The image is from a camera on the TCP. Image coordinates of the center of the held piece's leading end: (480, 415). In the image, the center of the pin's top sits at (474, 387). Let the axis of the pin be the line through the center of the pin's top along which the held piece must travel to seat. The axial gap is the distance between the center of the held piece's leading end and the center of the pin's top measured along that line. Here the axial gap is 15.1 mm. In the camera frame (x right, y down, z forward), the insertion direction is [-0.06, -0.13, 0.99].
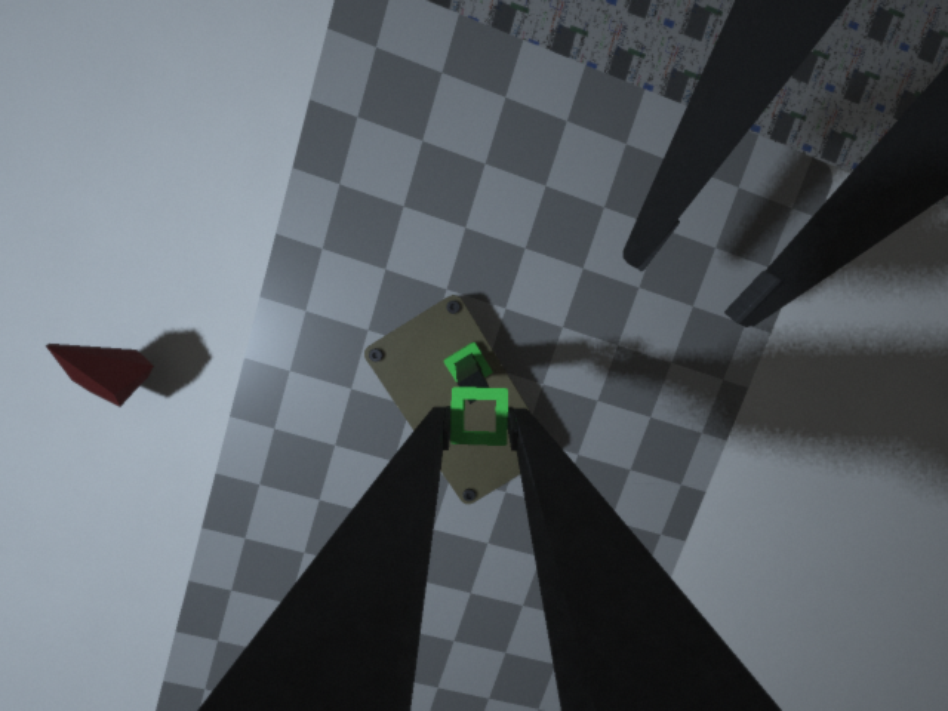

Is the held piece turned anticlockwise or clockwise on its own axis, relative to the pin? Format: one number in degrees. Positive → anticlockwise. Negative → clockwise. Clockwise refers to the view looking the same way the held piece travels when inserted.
-33
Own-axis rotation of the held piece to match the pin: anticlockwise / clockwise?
Anticlockwise
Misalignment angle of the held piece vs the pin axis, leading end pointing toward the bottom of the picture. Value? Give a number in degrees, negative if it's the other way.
12
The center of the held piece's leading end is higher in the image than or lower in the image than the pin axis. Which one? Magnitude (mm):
Lower, 5.5 mm
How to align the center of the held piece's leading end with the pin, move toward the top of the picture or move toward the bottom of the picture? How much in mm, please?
Up, 5.5 mm
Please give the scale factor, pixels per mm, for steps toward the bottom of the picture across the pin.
2.8
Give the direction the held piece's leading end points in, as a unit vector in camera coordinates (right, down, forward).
[0.10, 0.08, 0.99]
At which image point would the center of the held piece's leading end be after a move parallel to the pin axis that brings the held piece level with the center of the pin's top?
(477, 402)
